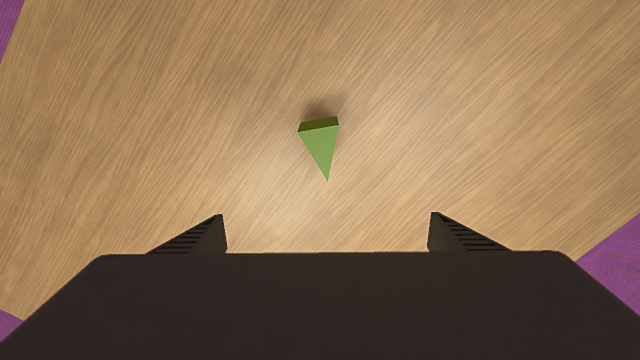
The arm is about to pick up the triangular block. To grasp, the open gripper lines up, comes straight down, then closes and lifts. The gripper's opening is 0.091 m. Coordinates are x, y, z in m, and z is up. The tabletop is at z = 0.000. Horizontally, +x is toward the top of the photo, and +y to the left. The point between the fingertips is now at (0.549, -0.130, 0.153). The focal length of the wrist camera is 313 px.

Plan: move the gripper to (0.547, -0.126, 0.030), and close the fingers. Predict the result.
It's held firmly, and lifts cleanly.

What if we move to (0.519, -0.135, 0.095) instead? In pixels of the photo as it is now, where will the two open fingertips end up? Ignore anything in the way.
(264, 224) and (402, 222)

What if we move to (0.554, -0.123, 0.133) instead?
(223, 201) and (405, 199)
